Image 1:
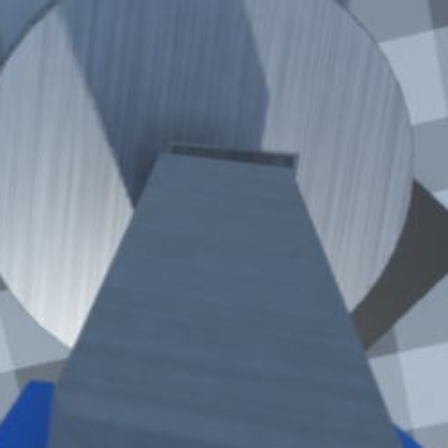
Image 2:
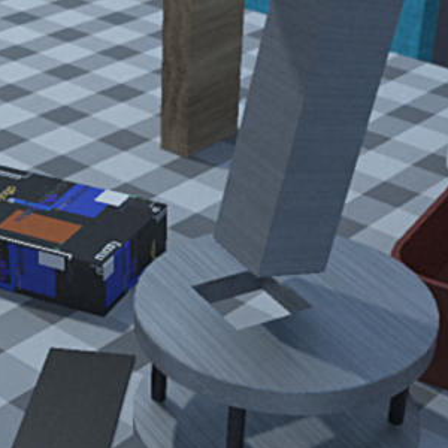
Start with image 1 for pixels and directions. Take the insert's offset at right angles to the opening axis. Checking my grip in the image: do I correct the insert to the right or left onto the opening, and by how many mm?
Right, 4 mm
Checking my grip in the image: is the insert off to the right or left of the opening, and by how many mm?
Left, 4 mm
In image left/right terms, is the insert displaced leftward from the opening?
Yes
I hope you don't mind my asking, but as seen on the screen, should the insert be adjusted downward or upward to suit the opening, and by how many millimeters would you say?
Downward, 1 mm
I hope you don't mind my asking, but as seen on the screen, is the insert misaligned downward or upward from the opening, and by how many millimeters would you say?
Upward, 1 mm
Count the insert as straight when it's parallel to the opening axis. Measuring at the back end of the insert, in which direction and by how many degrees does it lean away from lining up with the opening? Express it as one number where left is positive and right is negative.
+12°
